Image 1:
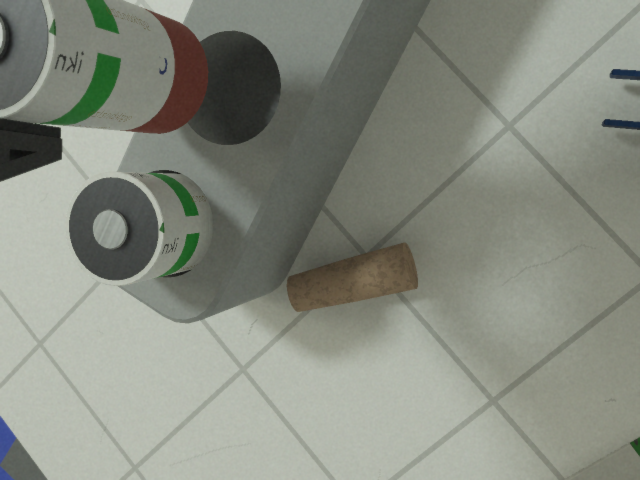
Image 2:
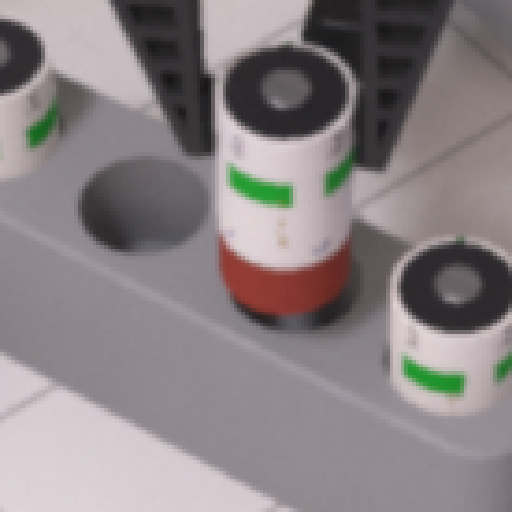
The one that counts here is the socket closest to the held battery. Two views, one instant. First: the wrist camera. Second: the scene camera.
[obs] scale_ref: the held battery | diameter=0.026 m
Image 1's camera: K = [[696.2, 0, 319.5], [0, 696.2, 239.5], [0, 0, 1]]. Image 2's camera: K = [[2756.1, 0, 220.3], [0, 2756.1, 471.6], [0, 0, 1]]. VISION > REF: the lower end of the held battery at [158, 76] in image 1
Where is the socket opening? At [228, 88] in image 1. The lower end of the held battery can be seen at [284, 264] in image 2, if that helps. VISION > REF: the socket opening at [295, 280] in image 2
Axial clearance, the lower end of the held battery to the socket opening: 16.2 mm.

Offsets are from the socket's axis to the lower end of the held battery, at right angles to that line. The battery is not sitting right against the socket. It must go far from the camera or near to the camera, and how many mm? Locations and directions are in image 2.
Far from the camera, by 10 mm.
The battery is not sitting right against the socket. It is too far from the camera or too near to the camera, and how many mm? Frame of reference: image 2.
Too near to the camera, by 10 mm.
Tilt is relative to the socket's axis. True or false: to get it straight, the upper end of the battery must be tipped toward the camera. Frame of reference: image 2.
False
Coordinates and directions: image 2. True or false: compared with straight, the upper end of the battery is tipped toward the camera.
True
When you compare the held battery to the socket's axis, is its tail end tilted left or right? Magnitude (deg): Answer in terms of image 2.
Right, 1°
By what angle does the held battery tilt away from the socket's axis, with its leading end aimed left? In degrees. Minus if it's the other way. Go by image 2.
1
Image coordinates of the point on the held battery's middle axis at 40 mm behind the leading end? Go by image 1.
[32, 47]
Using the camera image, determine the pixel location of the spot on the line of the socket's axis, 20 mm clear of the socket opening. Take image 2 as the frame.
[293, 215]
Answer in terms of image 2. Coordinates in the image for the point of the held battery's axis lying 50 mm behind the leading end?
[285, 91]
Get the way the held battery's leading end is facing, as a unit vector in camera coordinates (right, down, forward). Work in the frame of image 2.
[0.01, 0.57, 0.82]
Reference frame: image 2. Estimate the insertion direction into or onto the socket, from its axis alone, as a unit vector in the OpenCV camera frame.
[0.03, 0.59, 0.80]
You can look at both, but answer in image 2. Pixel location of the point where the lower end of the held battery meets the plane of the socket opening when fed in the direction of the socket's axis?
[285, 317]
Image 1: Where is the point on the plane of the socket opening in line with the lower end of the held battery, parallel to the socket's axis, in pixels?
[192, 86]
